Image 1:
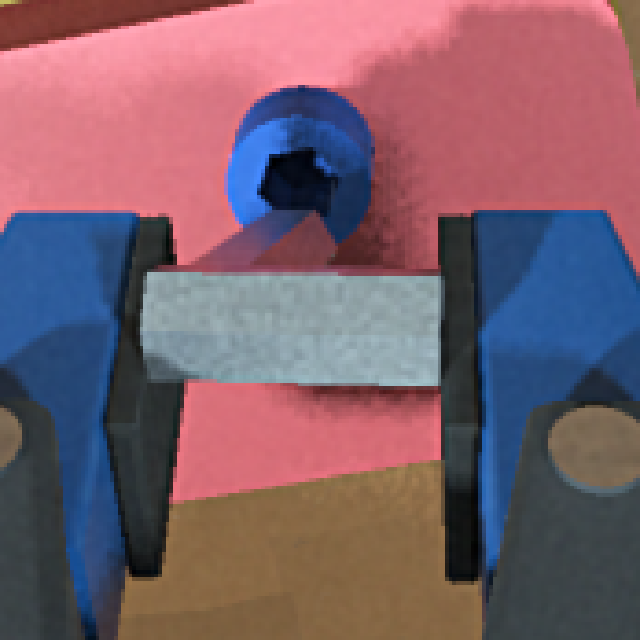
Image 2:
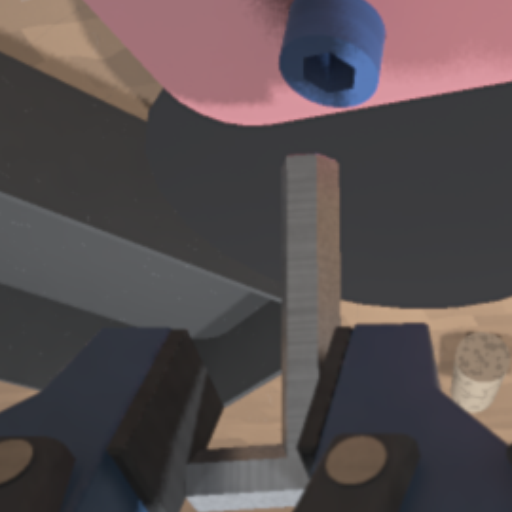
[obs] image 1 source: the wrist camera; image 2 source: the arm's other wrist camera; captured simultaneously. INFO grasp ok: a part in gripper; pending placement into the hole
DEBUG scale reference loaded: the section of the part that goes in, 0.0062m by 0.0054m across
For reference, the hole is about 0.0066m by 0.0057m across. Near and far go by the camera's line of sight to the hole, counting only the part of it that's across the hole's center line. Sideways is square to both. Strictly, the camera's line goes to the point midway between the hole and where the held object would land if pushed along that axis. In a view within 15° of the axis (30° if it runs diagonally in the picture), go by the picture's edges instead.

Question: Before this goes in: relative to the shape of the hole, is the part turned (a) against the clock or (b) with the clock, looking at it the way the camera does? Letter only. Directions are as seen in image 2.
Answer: b
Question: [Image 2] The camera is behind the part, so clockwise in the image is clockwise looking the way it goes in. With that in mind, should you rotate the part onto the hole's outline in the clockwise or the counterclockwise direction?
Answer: Rotate it in the counterclockwise direction.
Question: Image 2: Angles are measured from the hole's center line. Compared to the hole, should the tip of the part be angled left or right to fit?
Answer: Right.
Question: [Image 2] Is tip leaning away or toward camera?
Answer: toward
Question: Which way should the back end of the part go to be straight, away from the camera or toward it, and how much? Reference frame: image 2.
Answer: Toward the camera, 14.3 degrees.
